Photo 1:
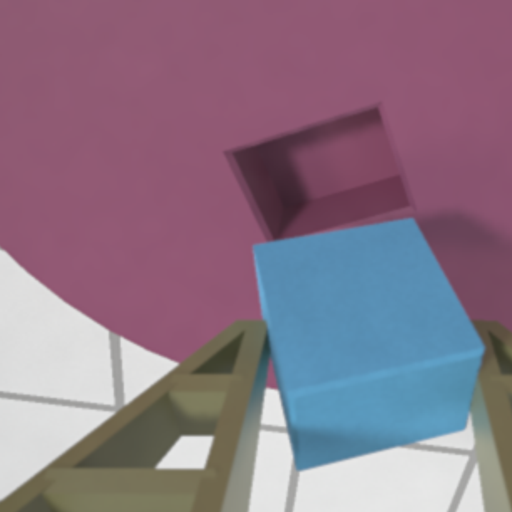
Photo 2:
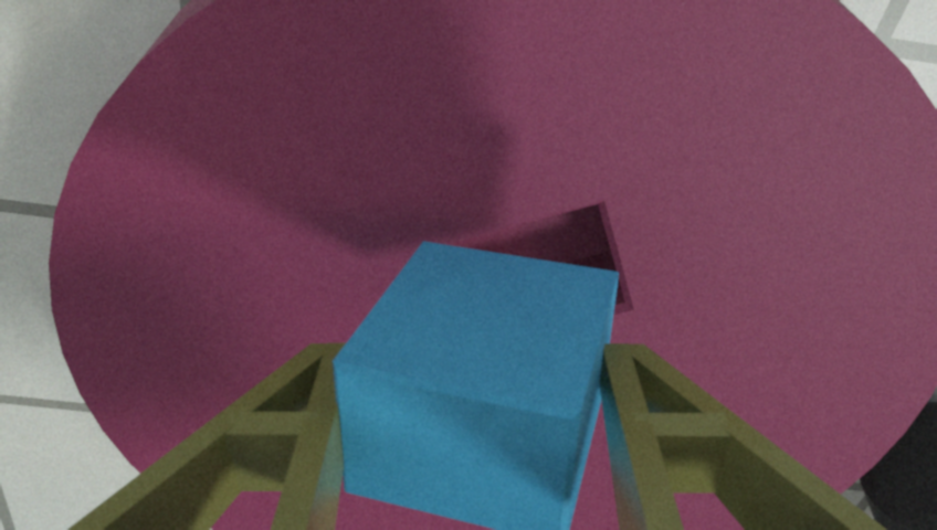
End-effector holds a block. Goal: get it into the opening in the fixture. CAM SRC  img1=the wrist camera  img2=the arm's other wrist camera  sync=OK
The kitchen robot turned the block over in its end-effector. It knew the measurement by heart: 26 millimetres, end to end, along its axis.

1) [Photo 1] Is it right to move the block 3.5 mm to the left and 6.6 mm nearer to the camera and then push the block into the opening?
No. Tilt the block's tail end 18° to the left and 6° nearer to the camera, pivoting on its leading end. Roll it 18° anticlockwise, as seen from its tail end. Then make that move, and slide it straight in.
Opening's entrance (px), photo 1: [322, 182]
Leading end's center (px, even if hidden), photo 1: [334, 271]
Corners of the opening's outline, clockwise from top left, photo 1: [230, 155], [378, 109], [410, 209], [274, 246]
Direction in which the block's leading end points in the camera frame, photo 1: [-0.27, -0.65, 0.71]
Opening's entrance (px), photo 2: [527, 281]
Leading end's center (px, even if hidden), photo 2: [516, 313]
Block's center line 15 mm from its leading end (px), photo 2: [481, 389]
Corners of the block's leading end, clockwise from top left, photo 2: [429, 244], [613, 273], [600, 382], [430, 349]
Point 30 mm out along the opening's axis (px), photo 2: [544, 454]
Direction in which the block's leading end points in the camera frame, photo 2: [0.29, -0.47, 0.83]
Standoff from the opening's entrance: 14.7 mm
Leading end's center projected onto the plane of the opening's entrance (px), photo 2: [510, 241]
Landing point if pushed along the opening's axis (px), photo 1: [339, 220]
